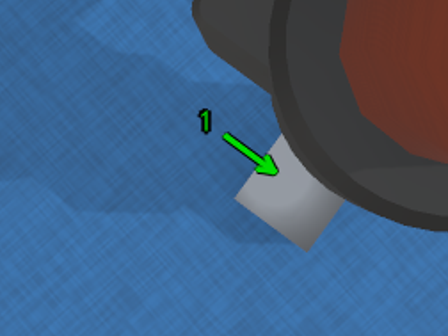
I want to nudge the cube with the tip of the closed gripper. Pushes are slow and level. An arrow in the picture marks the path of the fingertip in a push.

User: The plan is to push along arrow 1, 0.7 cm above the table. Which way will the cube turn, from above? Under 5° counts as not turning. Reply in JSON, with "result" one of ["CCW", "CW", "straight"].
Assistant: {"result": "straight"}
